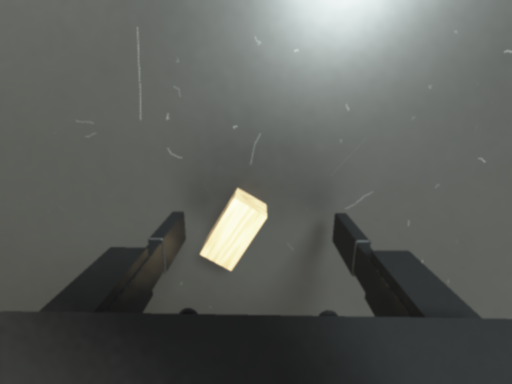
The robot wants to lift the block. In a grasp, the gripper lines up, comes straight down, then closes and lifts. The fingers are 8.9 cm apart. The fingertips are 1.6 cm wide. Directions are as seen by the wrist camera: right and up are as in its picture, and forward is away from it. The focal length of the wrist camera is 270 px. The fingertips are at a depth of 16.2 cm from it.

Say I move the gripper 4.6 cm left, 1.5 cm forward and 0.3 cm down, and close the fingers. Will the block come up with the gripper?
No.

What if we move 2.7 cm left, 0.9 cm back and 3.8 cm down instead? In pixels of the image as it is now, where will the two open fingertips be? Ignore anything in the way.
(133, 294) and (289, 296)

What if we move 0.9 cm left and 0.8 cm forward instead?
(174, 224) and (316, 225)
